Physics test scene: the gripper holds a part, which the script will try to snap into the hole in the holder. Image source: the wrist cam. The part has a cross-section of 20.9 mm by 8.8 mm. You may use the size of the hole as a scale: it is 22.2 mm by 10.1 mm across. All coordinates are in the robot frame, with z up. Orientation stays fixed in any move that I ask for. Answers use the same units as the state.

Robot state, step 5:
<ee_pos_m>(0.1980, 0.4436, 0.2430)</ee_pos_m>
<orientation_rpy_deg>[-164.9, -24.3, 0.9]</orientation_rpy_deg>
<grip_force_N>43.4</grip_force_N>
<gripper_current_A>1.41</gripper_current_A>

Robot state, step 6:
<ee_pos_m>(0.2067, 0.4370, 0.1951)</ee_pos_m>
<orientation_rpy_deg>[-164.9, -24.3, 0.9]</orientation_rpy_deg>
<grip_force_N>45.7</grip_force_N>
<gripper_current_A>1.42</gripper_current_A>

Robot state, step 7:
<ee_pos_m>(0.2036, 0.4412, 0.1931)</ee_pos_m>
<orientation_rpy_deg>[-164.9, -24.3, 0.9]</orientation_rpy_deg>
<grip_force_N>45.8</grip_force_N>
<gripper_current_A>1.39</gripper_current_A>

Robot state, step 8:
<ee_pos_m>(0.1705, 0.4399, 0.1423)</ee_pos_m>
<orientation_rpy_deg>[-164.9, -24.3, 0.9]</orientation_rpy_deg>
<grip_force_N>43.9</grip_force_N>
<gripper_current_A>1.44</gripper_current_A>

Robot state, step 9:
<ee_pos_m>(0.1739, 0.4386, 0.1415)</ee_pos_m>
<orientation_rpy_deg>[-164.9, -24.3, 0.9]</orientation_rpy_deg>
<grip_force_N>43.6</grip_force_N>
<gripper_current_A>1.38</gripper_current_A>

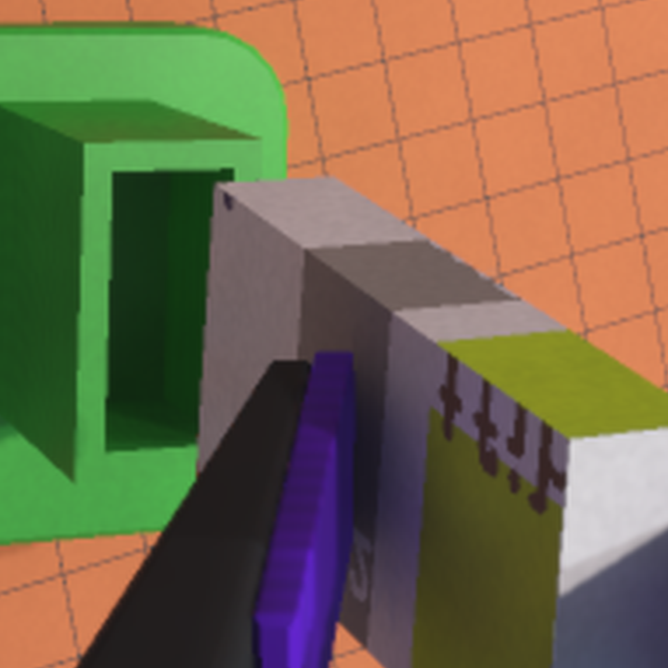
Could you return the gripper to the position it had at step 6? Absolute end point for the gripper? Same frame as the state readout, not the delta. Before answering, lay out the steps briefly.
Now at (0.1739, 0.4386, 0.1415)
Move by (0.0328, -0.0016, 0.0536)
x: 0.1739 + 0.0328 = 0.2067
y: 0.4386 - 0.0016 = 0.4370
z: 0.1415 + 0.0536 = 0.1951
Final answer: (0.2067, 0.4370, 0.1951)
